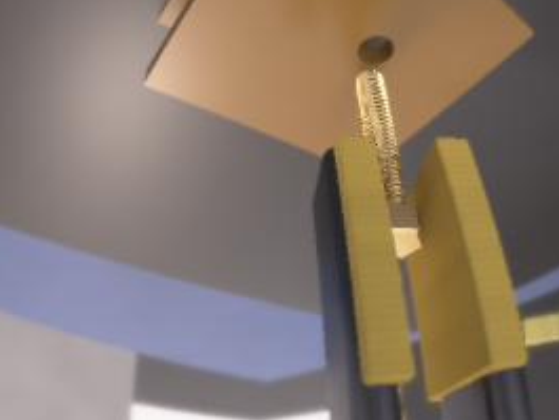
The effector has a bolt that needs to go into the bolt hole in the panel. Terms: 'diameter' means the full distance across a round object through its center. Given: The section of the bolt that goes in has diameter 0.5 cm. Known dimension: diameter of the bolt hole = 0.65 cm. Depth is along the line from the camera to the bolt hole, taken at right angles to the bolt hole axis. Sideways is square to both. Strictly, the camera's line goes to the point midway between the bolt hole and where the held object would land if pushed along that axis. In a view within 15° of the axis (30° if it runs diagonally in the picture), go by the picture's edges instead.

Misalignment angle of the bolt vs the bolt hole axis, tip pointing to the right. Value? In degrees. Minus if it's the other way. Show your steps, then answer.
Tip at (369, 79)
30 mm back along its center line: (392, 225)
If it were straight, that would be at (404, 225)
The difference has a component of 11.7 px to the left
At about 7.11 px/mm, that's 11.7 / 7.11 = 1.6 mm
Its tail end leans asin(1.6 / 30) = 3° that way, so its tip points to the right
Answer: 3
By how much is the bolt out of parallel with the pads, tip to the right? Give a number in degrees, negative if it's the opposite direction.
4
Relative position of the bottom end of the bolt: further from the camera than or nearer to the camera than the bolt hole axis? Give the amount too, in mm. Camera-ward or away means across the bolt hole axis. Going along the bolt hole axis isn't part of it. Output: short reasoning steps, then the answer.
Tip at (369, 79), bolt hole at (376, 50)
Gap along the axis ≈ 2.0 mm
Pushed straight in, it lands at (367, 72)
Its miss has a component of 18.6 px further from the camera
Scale that way ≈ 4.24 px/mm
Offset = 18.6 / 4.24 = 4.4 mm
Answer: 4.4 mm further
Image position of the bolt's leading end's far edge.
(372, 88)
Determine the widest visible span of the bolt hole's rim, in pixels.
37
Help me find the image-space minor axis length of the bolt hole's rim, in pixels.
28
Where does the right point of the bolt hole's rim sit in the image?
(393, 45)
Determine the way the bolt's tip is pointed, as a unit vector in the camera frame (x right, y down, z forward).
[0.05, -0.81, 0.58]
